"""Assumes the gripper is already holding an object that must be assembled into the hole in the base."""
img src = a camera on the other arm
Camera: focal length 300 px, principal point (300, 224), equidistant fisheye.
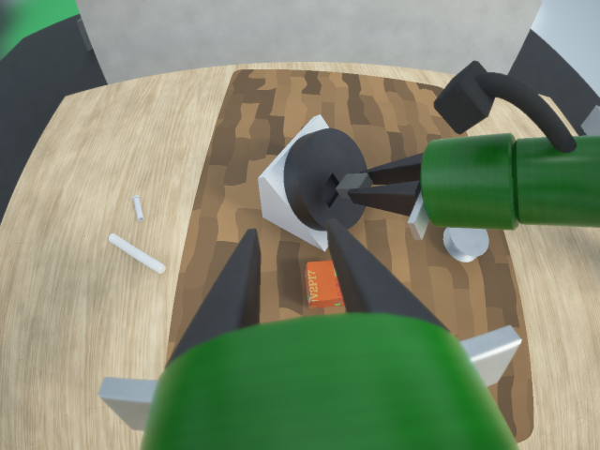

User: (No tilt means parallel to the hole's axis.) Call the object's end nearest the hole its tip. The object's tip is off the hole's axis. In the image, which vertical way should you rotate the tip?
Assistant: Down

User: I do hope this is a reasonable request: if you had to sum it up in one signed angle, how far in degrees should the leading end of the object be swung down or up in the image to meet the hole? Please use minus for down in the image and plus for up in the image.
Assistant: -3.7°

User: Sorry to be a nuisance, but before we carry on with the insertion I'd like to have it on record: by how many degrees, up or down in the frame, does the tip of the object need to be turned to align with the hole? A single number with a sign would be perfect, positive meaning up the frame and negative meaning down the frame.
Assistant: -3.7°

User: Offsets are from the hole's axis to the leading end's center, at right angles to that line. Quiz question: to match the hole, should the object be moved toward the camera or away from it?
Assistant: Toward it

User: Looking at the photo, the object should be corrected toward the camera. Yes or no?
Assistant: Yes

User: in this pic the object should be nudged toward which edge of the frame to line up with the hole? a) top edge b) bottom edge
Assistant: b
